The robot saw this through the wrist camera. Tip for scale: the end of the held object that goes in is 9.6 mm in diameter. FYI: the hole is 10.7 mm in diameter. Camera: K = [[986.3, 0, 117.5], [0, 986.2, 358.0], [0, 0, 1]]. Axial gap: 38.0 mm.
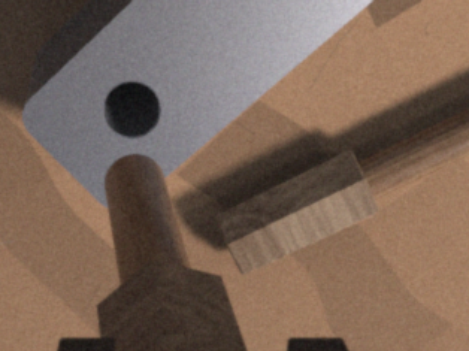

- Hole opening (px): (131, 110)
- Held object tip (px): (134, 182)
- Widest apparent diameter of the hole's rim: 56 px
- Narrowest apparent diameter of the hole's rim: 54 px
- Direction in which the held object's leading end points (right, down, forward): [-0.07, -0.54, 0.84]
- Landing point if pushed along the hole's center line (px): (131, 104)
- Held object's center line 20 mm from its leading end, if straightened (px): (136, 238)
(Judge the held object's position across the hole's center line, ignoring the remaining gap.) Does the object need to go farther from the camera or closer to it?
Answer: Farther from the camera, by 1.1 mm.
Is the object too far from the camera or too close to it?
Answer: Too close to the camera, by 1.1 mm.
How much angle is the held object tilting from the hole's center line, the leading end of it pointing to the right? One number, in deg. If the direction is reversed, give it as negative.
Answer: -4
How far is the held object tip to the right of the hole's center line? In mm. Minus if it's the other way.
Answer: 0.1
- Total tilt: 4°
